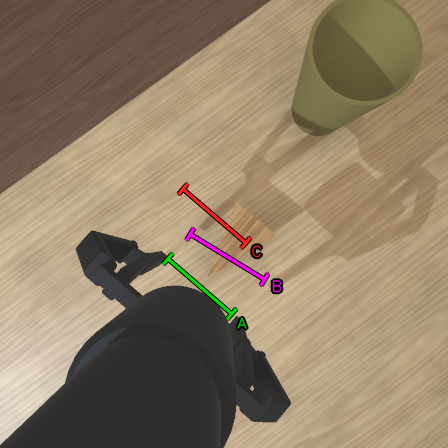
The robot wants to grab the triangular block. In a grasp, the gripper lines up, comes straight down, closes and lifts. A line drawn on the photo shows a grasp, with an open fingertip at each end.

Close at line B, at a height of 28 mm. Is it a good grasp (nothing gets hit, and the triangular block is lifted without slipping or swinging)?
Yes
